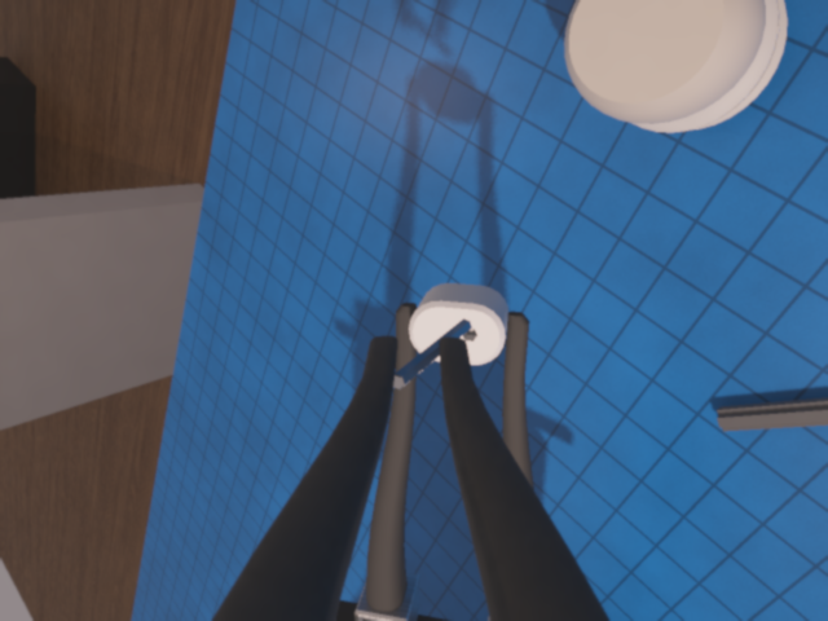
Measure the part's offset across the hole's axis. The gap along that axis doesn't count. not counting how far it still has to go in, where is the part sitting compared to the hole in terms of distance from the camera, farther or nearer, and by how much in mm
nearer, 6 mm
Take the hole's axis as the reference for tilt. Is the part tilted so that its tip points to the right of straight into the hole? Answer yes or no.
yes
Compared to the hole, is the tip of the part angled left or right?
Right.
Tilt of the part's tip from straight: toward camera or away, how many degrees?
Toward, 6°
